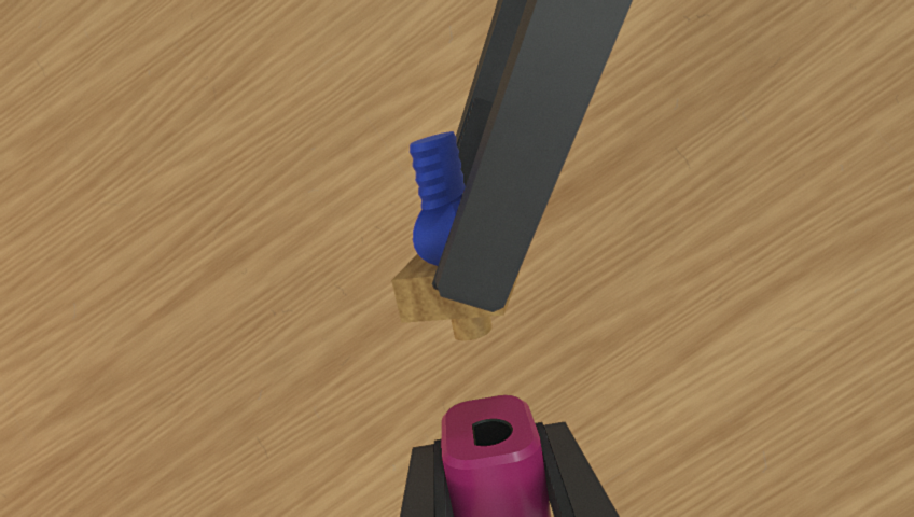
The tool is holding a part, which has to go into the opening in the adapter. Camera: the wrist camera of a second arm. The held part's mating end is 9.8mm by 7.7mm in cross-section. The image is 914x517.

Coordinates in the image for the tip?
(471, 331)
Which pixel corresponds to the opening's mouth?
(488, 431)
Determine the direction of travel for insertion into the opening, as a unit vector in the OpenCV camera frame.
[0.17, 0.96, 0.22]
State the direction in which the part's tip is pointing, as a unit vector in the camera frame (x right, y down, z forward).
[0.19, 0.94, 0.28]
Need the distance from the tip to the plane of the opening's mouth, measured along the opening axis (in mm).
23.5 mm
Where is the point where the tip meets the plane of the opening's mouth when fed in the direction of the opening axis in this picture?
(487, 423)
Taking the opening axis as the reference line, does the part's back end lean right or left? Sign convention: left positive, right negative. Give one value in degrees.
1
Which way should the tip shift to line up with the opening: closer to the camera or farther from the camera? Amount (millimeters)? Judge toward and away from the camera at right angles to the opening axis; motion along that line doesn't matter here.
closer, 3.5 mm
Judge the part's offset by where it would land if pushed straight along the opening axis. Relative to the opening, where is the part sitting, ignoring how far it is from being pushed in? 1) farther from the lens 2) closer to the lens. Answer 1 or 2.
1
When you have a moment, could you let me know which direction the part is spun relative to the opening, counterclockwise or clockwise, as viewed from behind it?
Clockwise
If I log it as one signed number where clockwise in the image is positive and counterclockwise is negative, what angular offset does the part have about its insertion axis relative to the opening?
17°
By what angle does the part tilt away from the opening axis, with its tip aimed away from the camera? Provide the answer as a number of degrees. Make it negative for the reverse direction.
3
